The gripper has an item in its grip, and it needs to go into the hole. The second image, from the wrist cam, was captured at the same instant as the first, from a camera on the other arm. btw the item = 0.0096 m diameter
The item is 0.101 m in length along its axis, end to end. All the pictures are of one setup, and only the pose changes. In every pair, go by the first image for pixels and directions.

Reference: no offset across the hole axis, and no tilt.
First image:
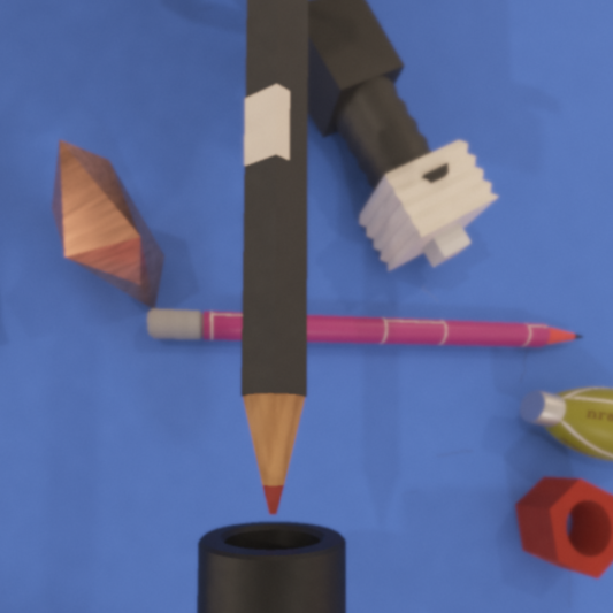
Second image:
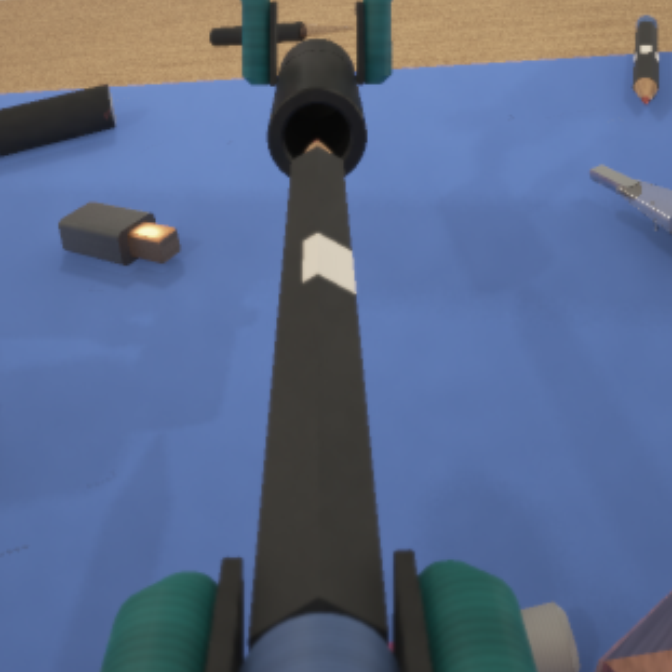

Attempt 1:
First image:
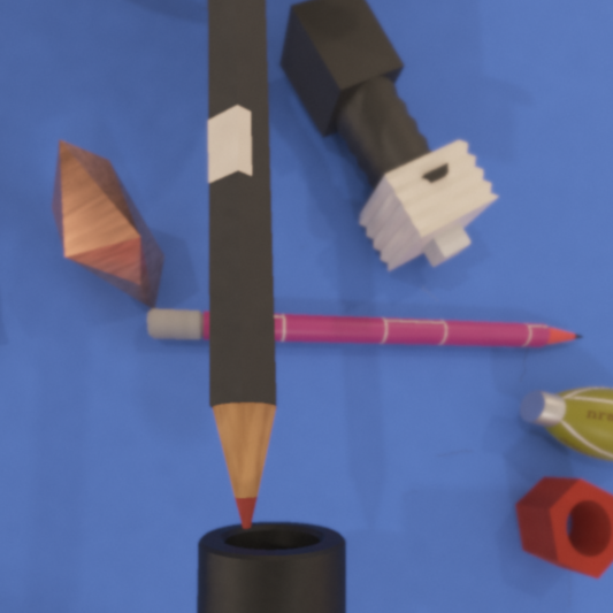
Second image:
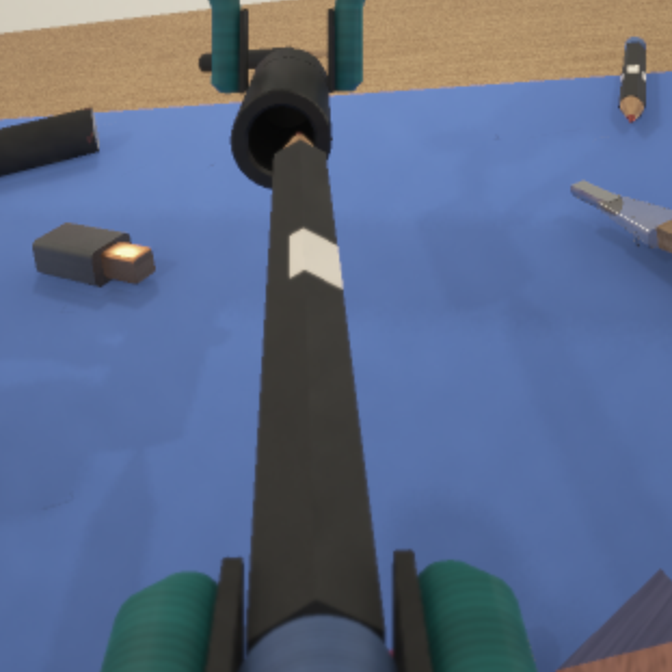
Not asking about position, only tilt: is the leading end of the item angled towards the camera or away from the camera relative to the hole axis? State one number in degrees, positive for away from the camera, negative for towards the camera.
-4
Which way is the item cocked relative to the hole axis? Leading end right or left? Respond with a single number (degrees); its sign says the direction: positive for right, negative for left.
2
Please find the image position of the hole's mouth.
(272, 535)
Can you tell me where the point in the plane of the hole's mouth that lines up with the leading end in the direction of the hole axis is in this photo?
(246, 538)

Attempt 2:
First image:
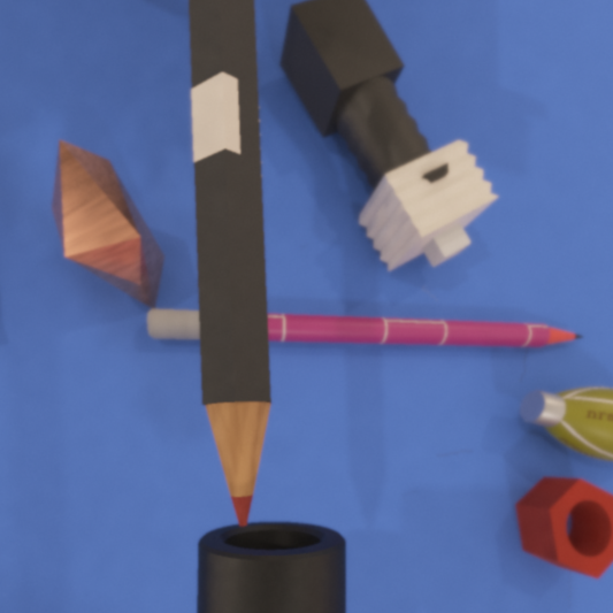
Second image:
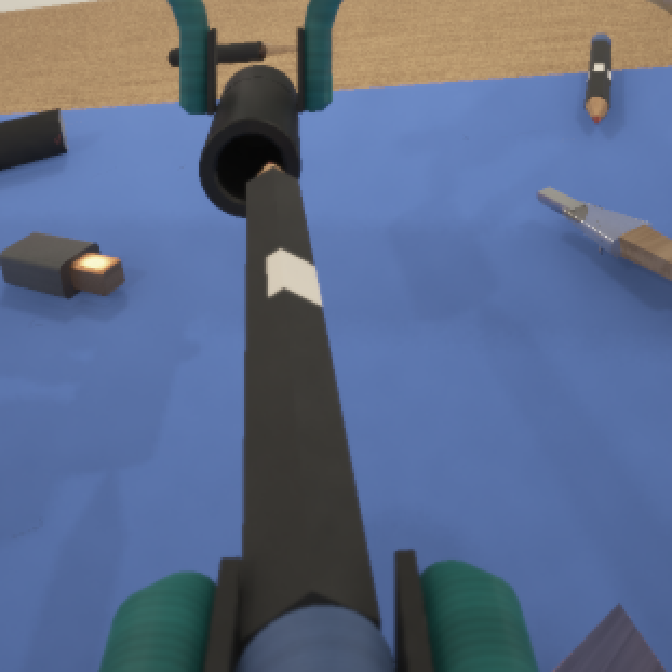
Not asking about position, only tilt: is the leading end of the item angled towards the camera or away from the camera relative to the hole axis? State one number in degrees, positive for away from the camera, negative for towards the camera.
1
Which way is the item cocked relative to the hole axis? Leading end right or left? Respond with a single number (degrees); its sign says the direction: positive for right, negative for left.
3
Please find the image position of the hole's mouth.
(272, 535)
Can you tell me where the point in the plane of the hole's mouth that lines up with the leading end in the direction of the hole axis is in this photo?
(242, 538)

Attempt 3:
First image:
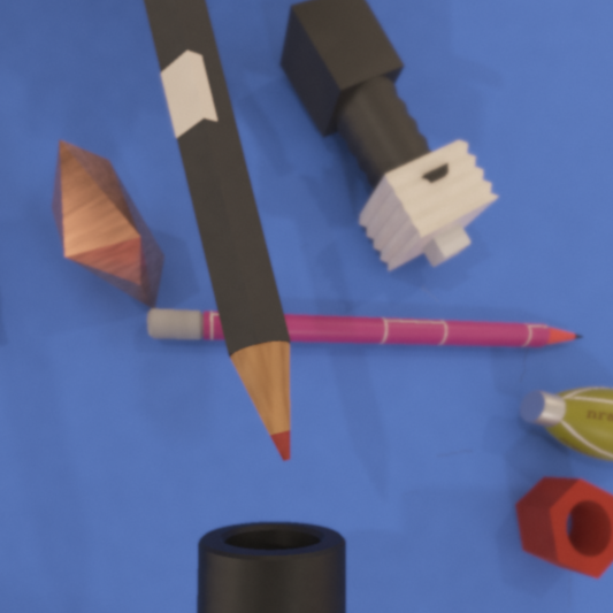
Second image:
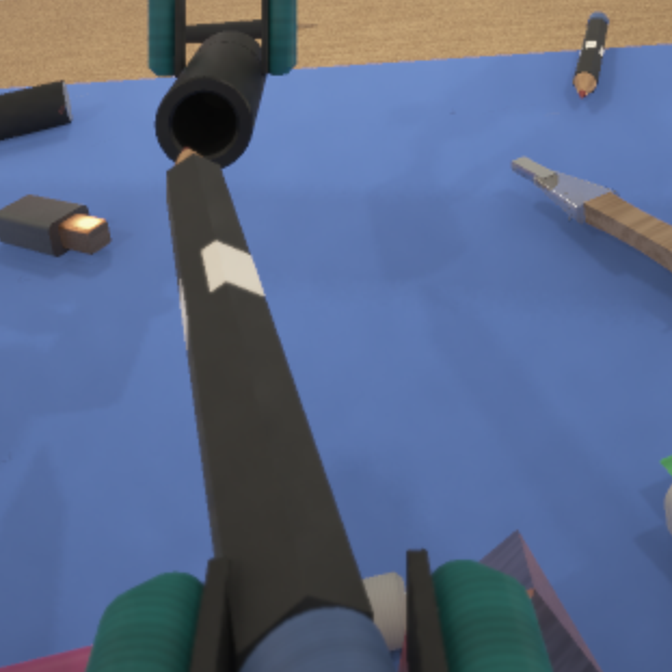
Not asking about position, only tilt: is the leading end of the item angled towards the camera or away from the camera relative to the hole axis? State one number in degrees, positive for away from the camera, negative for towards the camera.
0
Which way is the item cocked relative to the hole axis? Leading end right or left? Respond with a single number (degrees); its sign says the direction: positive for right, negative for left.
14
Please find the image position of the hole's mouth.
(272, 535)
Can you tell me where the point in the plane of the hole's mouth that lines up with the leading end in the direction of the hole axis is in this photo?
(286, 533)
